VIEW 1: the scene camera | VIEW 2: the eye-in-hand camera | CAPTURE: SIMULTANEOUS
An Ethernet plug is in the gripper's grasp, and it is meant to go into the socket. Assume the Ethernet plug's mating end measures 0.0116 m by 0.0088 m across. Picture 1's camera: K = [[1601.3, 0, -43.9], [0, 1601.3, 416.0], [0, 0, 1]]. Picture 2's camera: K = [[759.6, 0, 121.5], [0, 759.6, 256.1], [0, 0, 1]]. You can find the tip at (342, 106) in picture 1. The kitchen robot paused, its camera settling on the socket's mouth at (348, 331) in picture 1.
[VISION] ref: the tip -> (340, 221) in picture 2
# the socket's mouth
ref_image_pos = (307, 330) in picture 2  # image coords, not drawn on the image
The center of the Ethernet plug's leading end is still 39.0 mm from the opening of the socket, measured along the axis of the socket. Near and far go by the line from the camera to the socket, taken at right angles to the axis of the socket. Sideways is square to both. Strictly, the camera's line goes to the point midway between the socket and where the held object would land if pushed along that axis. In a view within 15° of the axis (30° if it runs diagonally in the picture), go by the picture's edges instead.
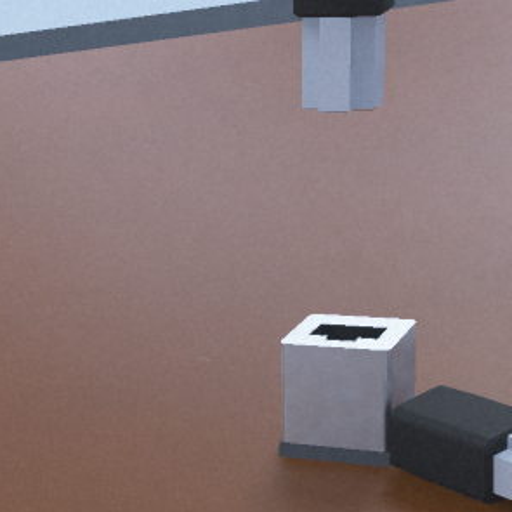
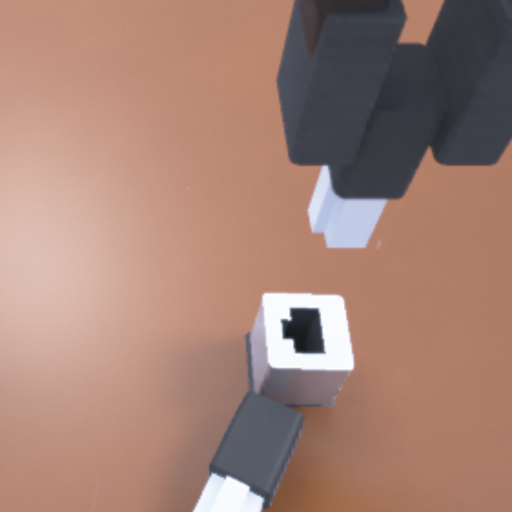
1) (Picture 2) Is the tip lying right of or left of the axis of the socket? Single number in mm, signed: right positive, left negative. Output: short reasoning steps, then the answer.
Tip at (340, 221), socket at (307, 330)
Gap along the axis ≈ 39.0 mm
Pushed straight in, it lands at (295, 329)
Its miss has a component of 11.0 px left
Scale that way ≈ 4.66 px/mm
Offset = 11.0 / 4.66 = 2.4 mm
So: -2.4
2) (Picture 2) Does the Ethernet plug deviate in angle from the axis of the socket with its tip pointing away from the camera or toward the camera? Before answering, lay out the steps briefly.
If it were straight, the Ethernet plug would be seen about 41° from end-on
It's seen about 39° from end-on
Its tail end leans 41 - 39 = 2° toward the camera, so its tip points away from the camera
So: Away
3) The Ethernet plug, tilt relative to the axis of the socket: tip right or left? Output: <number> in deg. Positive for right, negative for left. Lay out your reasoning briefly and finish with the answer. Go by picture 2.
Tip at (340, 221)
30 mm back along its center line: (389, 100)
If it were straight, that would be at (392, 96)
The difference has a component of 1.3 px left
At about 7.02 px/mm, that's 1.3 / 7.02 = 0.2 mm
Its tail end leans asin(0.2 / 30) = 0° that way
So: 0
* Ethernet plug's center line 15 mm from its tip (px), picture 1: (344, 12)
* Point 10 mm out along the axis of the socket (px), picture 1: (348, 275)
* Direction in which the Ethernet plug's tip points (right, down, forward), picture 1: [0.07, 0.93, 0.35]
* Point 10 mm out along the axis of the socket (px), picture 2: (317, 306)
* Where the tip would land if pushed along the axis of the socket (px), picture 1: (344, 335)
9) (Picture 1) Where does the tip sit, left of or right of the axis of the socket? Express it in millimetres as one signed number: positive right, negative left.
-0.8
